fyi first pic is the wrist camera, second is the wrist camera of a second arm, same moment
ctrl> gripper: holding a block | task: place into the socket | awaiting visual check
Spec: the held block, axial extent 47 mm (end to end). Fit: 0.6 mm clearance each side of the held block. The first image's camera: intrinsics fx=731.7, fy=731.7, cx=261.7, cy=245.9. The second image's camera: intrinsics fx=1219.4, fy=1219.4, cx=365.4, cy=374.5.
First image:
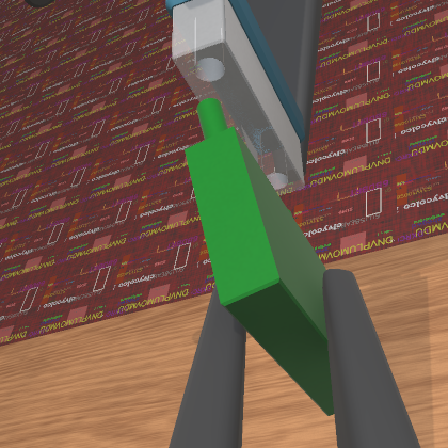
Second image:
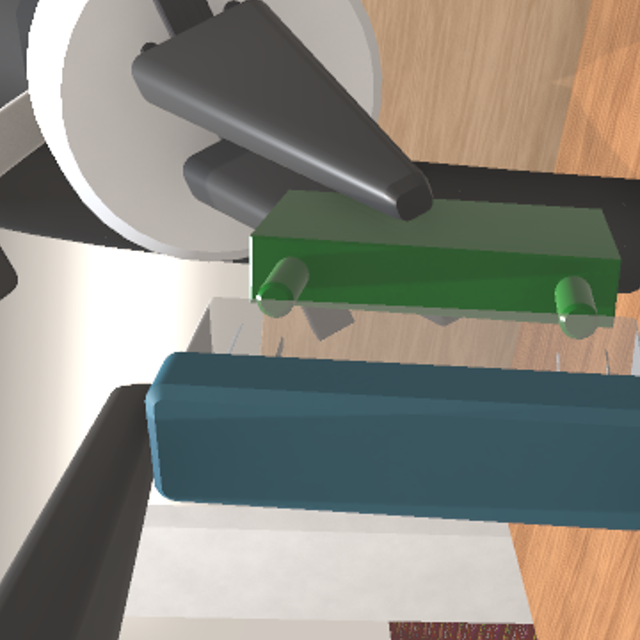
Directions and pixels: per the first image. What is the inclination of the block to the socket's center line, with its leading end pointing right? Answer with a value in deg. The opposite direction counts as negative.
-10

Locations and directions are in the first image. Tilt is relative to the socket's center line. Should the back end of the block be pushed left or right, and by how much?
Left, 10°

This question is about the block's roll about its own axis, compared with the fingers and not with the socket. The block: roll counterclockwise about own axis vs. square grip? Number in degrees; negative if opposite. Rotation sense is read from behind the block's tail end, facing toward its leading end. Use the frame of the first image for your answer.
23

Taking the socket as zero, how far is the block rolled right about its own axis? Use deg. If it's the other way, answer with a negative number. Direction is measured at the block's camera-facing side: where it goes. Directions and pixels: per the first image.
-1

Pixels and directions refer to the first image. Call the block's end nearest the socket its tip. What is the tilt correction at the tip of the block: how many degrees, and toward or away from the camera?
4° toward the camera

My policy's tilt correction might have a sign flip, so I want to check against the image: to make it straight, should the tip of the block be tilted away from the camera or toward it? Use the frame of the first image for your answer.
The tip should be tilted toward the camera.
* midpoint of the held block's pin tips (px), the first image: (248, 164)
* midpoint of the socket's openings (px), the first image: (245, 130)
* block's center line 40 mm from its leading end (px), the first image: (296, 323)
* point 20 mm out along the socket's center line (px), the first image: (249, 204)
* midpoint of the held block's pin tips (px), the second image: (425, 311)
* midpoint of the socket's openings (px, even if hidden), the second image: (418, 348)
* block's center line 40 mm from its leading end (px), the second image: (439, 238)
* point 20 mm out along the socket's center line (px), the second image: (429, 275)
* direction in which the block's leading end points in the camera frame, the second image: [-0.10, 0.33, -0.94]
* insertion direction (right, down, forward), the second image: [-0.11, 0.50, -0.86]
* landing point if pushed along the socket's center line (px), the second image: (419, 349)
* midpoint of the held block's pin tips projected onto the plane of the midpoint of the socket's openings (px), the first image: (246, 131)
